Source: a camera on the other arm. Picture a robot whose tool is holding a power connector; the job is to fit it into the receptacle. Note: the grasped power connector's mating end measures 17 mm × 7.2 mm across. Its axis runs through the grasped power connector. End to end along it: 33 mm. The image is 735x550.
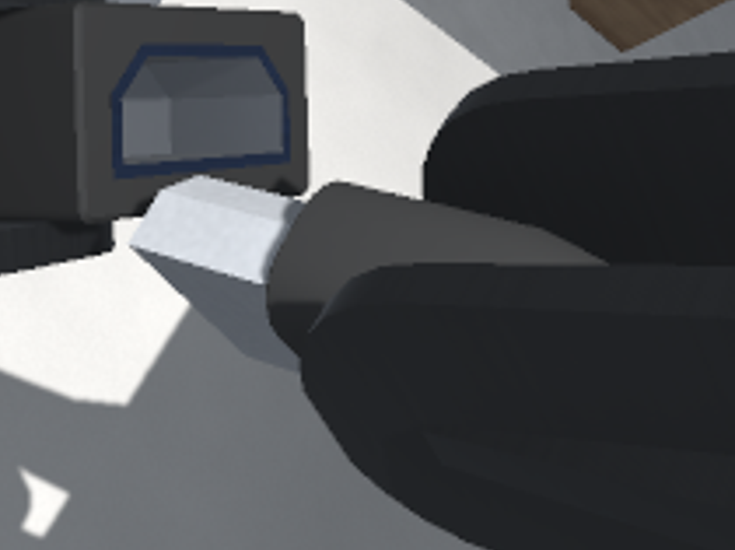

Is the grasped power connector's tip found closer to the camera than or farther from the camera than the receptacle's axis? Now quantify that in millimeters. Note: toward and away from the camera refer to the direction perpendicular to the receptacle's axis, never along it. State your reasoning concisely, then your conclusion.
Leading end at (212,259), receptacle at (207,107)
Gap along the axis ≈ 2.3 mm
Pushed straight in, it lands at (189,258)
Its miss has a component of 15.3 px closer to the camera
Scale that way ≈ 9.32 px/mm
Offset = 15.3 / 9.32 = 1.6 mm
=> 1.6 mm closer
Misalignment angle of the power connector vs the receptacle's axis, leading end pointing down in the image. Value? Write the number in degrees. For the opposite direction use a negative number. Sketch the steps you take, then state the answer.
Leading end at (212,259)
10 mm back along its center line: (322,291)
If it were straight, that would be at (323,263)
The difference has a component of 28.5 px down in the image
At about 14.7 px/mm, that's 28.5 / 14.7 = 1.9 mm
Its back end leans asin(1.9 / 10) = 11° that way, so its leading end points up in the image
=> -11
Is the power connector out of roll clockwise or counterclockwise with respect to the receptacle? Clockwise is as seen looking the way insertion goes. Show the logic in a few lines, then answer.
Across its leading end, its midline runs from (187,302) to (237,217)
Matched to the receptacle, that would run from (206,307) to (218,210)
So it's rolled about 37° clockwise
=> clockwise
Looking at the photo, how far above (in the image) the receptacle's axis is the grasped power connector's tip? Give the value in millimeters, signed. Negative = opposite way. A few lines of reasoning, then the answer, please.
Leading end at (212,259), receptacle at (207,107)
Gap along the axis ≈ 2.3 mm
Pushed straight in, it lands at (189,258)
Its miss has a component of 151.2 px down in the image
Scale that way ≈ 13.58 px/mm
Offset = 151.2 / 13.58 = 11.1 mm
=> -11.1
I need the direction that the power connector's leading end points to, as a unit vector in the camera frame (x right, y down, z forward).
[-0.86, -0.15, 0.49]
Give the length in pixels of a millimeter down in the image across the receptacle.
13.4
